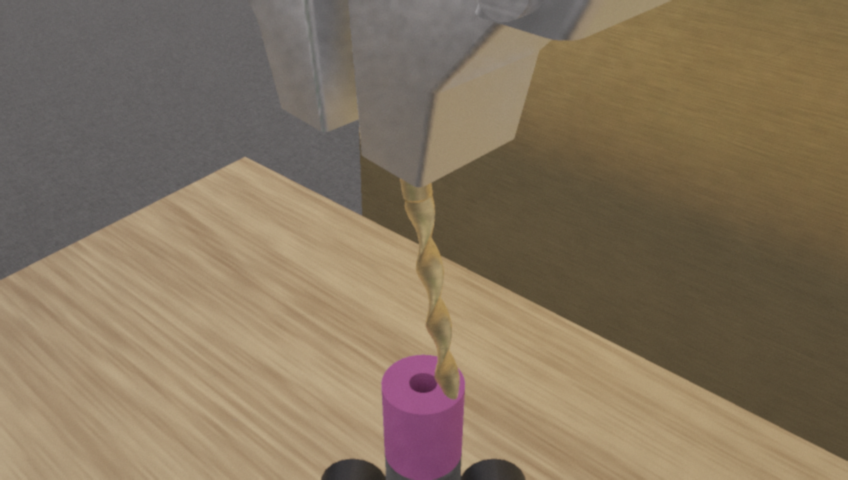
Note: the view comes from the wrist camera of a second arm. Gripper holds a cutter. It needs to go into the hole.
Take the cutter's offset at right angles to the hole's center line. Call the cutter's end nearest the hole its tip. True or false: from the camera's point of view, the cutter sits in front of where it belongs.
True
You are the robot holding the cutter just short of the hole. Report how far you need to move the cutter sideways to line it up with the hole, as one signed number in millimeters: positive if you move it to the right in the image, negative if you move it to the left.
-3.9 mm
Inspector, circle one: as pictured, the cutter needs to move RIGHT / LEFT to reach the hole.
Left
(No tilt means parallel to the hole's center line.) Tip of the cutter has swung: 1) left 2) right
2
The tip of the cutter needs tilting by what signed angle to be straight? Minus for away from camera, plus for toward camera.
-2°
